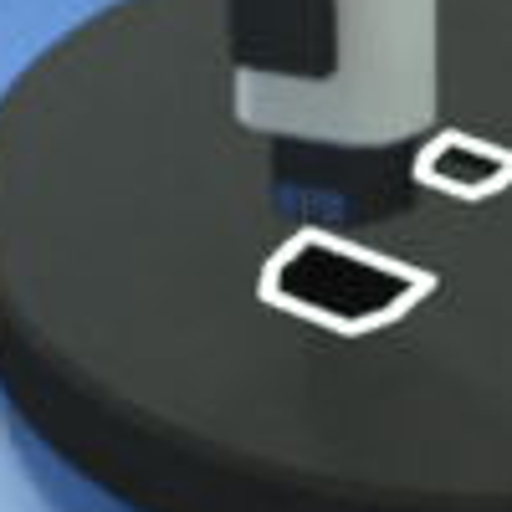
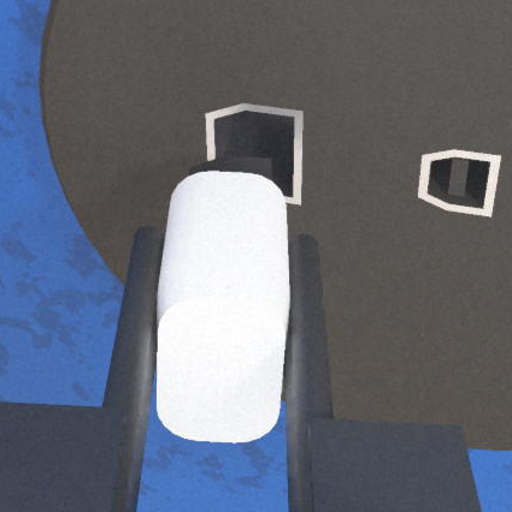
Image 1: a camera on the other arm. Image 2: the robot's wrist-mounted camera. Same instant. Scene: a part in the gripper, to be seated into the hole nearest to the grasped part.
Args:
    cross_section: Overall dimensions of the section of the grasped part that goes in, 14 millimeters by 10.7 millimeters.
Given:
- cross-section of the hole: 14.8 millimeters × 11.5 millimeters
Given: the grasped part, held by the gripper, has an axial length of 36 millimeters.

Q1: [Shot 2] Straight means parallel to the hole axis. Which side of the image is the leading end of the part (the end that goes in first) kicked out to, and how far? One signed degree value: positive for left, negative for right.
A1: 9°
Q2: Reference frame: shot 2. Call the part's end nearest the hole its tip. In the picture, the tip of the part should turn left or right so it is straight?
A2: right
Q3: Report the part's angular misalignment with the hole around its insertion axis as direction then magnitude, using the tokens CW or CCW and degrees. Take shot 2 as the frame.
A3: CW 2
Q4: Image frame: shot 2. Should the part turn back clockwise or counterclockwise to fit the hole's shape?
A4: counterclockwise
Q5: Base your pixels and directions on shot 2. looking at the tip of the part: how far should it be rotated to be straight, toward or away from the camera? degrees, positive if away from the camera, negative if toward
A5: -15°
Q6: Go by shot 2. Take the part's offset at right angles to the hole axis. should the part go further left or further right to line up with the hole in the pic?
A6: further right
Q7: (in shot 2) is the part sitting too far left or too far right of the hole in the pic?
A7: too far left
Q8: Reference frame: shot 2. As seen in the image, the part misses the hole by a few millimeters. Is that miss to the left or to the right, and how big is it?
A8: To the left, 1.0 mm
